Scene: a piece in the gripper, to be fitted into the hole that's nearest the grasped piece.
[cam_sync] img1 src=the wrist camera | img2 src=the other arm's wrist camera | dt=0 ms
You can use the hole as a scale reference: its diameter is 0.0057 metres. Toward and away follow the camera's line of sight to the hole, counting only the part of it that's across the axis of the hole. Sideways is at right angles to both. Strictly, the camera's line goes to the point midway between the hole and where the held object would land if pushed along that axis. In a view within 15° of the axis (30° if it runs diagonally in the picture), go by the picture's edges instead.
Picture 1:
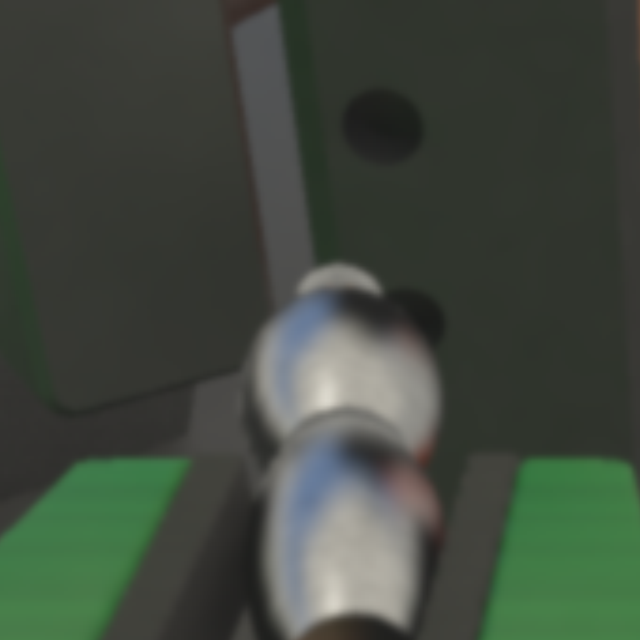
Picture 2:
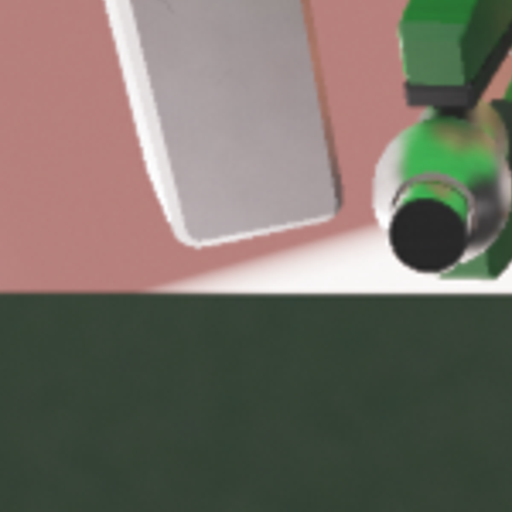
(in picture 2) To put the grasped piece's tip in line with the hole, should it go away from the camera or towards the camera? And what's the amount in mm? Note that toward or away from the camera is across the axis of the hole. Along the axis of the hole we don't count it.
away, 3.6 mm
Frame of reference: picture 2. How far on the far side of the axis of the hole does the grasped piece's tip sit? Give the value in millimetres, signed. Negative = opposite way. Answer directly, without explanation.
-3.6
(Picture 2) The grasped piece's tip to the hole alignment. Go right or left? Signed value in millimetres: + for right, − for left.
-3.9
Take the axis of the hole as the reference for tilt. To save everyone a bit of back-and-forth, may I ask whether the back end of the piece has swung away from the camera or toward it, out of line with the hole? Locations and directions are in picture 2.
Away
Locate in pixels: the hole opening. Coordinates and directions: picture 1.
[382, 127]
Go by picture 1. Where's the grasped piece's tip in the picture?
[338, 307]
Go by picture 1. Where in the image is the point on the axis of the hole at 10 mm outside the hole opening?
[366, 173]
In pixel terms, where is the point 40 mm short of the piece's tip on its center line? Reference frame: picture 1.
[349, 587]
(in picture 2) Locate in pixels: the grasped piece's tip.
[427, 236]
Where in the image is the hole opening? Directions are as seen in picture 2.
[279, 382]
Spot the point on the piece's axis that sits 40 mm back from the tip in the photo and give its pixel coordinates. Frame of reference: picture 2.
[462, 140]
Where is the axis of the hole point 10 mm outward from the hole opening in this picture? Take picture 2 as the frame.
[318, 311]
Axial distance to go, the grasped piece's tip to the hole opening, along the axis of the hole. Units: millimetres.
20.0 mm
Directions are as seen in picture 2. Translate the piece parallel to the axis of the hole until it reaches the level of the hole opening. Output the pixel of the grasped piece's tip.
[368, 364]
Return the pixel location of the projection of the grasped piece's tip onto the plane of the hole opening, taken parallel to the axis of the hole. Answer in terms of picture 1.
[375, 197]
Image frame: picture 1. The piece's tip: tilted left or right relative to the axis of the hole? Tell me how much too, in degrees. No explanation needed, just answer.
left, 5.5°
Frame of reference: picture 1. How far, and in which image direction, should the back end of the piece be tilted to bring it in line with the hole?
5.5° to the left
